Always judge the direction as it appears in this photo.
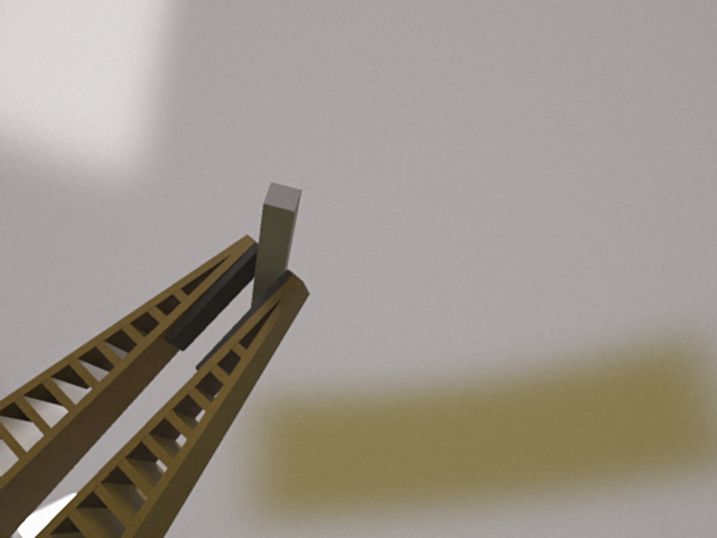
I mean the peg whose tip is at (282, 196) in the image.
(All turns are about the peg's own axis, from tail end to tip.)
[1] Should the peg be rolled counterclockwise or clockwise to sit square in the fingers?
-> clockwise
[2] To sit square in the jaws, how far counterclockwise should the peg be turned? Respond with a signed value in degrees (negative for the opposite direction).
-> -32
